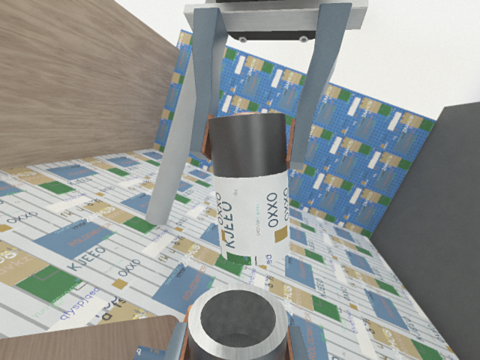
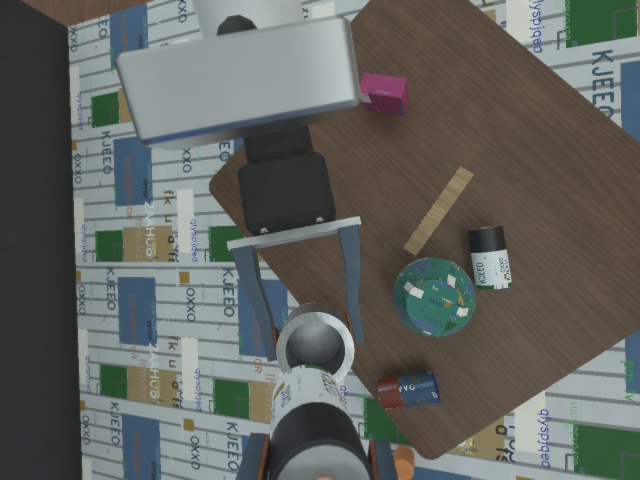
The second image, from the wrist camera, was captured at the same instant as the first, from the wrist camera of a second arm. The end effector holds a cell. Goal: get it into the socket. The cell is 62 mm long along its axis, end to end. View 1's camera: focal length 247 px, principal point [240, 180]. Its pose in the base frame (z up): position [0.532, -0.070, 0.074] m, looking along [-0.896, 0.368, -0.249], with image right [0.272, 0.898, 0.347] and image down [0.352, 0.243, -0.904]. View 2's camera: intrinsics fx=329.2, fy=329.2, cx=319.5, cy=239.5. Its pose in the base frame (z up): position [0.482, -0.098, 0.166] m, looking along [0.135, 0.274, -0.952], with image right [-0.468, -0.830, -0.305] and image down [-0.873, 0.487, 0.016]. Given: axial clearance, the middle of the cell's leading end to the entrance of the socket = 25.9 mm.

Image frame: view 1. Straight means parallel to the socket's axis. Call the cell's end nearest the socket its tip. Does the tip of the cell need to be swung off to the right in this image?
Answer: No.
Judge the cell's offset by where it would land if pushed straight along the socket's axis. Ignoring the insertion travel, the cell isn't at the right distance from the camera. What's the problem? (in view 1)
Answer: It's too far from the camera.
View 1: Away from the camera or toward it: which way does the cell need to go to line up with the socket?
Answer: toward
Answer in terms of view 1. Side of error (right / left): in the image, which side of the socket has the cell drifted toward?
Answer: Right
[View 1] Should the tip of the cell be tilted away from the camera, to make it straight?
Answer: Yes
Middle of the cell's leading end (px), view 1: [255, 247]
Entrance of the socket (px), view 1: [238, 314]
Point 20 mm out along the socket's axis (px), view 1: [239, 274]
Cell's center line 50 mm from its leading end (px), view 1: [248, 142]
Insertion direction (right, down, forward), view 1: [-0.02, 0.97, 0.23]
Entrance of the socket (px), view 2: [315, 351]
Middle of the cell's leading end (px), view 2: [306, 398]
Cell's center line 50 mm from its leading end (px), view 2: [318, 469]
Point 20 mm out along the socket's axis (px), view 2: [315, 363]
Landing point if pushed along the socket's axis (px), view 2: [307, 376]
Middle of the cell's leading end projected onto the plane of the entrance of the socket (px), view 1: [253, 294]
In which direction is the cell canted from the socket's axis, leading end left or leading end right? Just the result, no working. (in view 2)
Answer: Left
